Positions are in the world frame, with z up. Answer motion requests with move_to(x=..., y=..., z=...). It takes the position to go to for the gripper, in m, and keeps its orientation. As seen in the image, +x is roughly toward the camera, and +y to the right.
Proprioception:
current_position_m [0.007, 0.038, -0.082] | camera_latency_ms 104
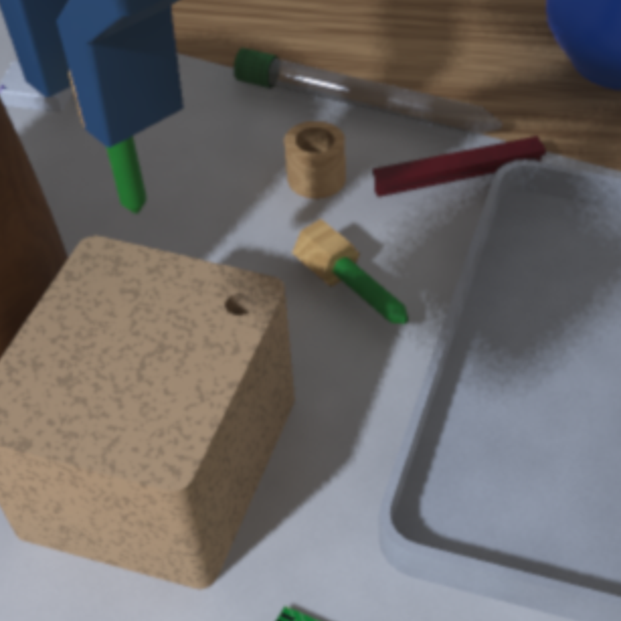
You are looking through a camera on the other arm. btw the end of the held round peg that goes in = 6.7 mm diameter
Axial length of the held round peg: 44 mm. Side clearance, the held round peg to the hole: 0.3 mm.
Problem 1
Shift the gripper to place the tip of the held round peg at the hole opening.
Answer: move_to(x=0.037, y=0.061, z=-0.087)

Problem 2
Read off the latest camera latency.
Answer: 104 ms
